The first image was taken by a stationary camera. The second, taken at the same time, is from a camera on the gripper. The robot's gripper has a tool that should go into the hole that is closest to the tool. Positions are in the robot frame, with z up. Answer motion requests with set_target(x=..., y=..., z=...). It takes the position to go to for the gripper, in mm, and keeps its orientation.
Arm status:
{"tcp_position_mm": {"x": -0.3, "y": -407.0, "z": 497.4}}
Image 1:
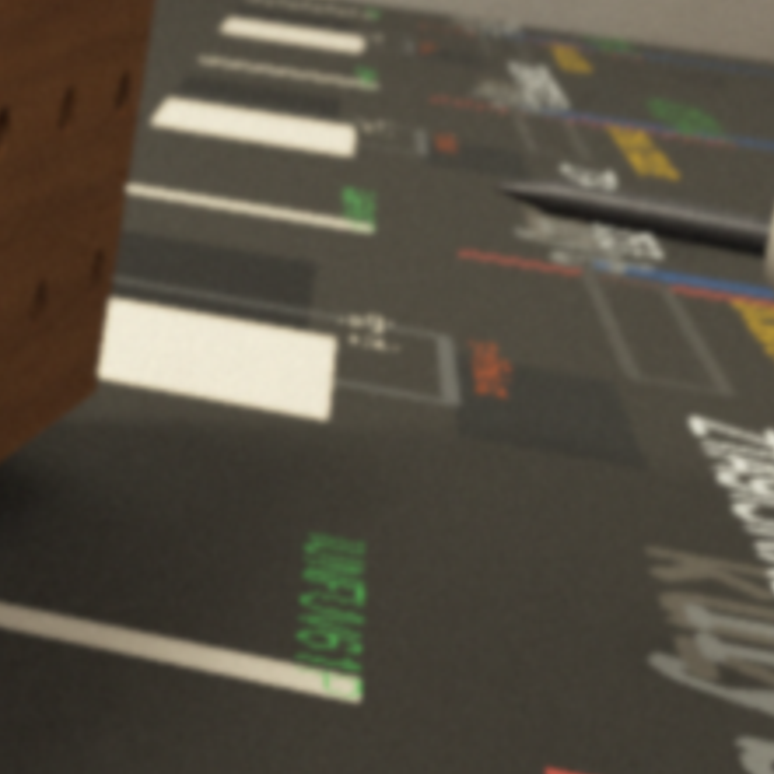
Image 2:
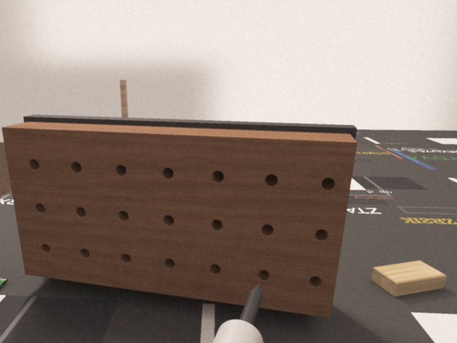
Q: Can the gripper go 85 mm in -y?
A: set_target(x=-0.3, y=-492.0, z=497.4)
